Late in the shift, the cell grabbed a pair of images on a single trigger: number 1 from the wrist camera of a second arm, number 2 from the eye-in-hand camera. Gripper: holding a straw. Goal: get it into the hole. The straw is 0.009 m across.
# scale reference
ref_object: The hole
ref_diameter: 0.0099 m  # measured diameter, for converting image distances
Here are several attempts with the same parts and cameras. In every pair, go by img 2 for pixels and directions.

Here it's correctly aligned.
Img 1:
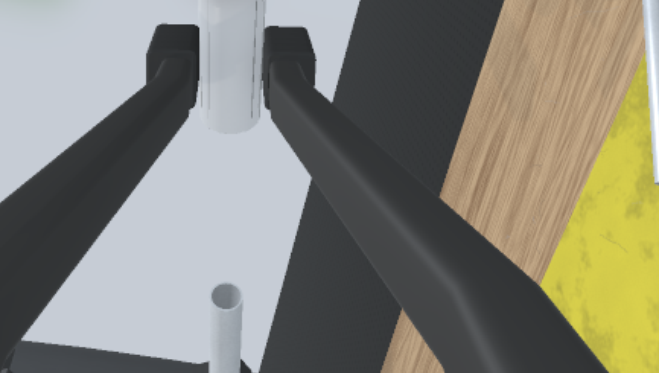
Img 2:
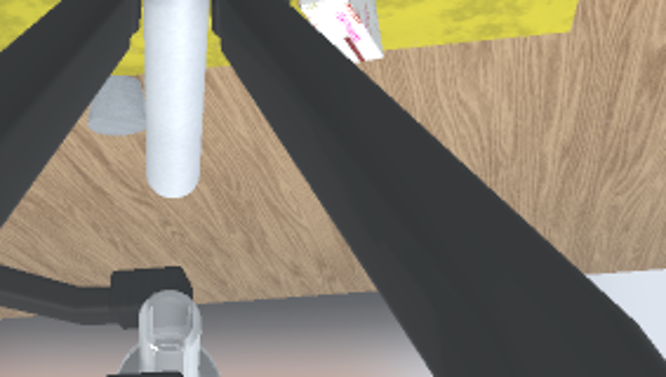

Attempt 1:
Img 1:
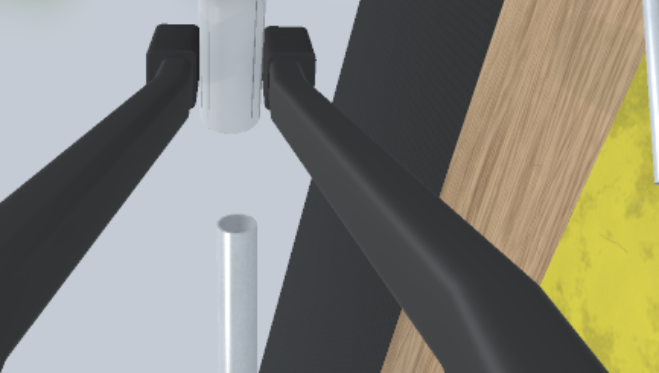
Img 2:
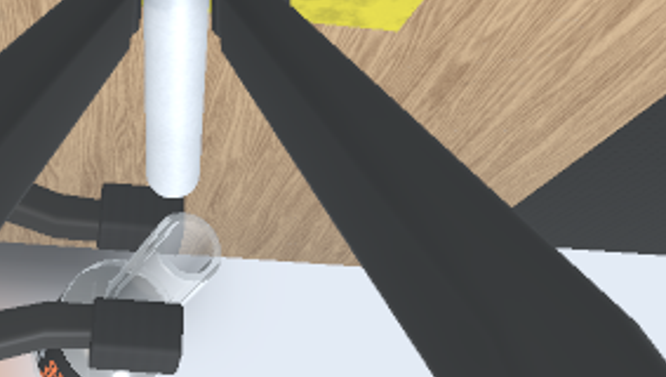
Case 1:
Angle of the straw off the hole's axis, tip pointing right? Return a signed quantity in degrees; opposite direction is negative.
+19
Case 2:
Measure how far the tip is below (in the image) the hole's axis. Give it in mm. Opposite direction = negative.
-2.6
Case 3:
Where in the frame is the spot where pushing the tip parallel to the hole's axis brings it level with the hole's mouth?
[132, 224]

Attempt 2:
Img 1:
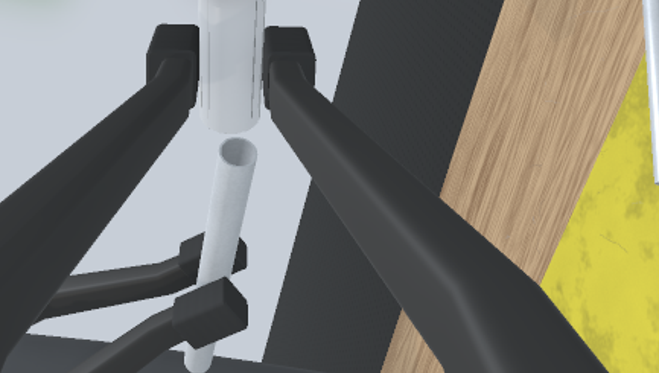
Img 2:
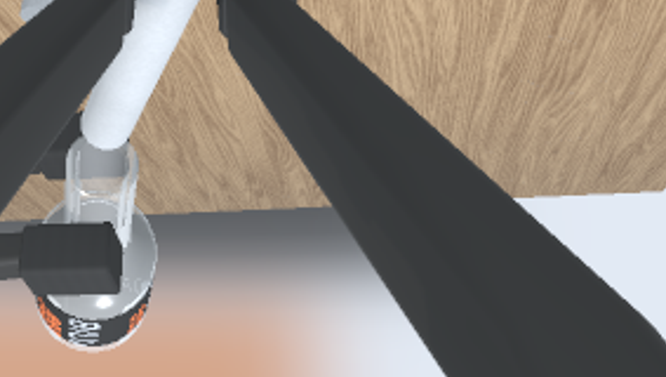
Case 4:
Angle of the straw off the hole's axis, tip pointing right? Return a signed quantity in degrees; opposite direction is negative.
-8
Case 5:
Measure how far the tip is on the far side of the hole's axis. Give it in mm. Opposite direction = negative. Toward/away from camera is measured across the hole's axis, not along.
+2.1
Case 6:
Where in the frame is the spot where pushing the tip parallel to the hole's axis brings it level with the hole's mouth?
[104, 153]
